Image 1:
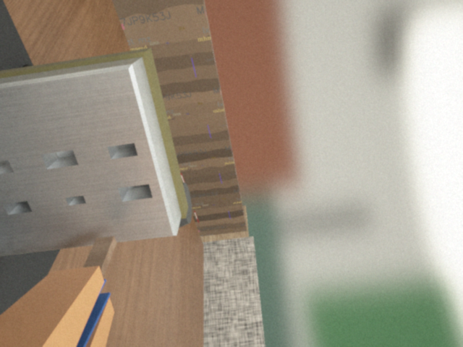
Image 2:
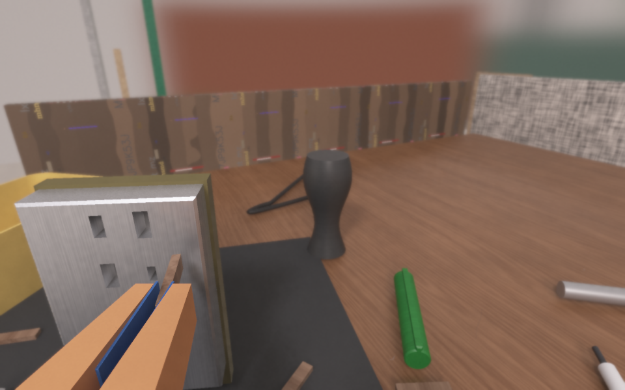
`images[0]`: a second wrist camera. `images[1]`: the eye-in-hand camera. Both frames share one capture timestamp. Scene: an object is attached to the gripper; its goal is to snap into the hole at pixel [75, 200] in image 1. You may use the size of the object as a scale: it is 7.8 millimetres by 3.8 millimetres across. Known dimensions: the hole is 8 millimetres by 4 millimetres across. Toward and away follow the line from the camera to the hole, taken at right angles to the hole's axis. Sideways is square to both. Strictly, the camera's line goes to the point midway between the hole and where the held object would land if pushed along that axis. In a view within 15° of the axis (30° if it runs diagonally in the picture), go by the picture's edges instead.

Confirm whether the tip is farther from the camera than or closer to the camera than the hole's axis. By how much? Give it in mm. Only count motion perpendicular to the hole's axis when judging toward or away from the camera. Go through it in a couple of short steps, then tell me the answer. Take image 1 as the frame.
Image 1: tip at [106, 239], hole at [75, 200]
Image 2: tip at [177, 261], hole at [152, 273]
Let g be the gap along the axis, d the offset away from image 1's camera, and s the offset to the right in image 1
s ≈ 19.6 mm
In image 1 it looks 6.9 mm out along the axis: 0.62 g + 0.78 d - 0.07 s = 6.9
In image 2 it looks 7.0 mm across the axis (right is positive): 0.98 d + 0.18 s = 7.0
Solving: g = 8.9 mm, d = 3.5 mm
=> farther, 3.5 mm
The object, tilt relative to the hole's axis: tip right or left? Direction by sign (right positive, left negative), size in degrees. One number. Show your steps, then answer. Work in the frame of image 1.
Tip at [106, 239]
10 mm back along its center line: [99, 256]
If it were straight, that would be at [99, 254]
The difference has a component of 1.6 px right
At about 2.52 px/mm, that's 1.6 / 2.52 = 0.6 mm
Its rear end leans asin(0.6 / 10) = 3° that way, so its tip points left
=> -3
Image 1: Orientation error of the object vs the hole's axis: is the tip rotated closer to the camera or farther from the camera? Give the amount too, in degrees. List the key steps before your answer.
If it were straight, the object would be seen about 41° from end-on
It's seen about 46° from end-on
Its rear end leans 46 - 41 = 5° farther from the camera, so its tip points closer to the camera
=> closer, 5 degrees
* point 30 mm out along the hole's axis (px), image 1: [43, 243]
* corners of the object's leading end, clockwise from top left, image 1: [96, 237], [114, 235], [117, 241], [99, 243]
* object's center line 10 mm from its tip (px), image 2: [173, 274]
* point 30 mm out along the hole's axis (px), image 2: [127, 317]
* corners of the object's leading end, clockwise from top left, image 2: [172, 254], [180, 253], [183, 268], [174, 268]
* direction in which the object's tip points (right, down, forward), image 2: [-0.18, -0.36, 0.91]
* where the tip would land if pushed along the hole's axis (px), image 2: [182, 250]
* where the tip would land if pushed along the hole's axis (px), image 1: [113, 227]
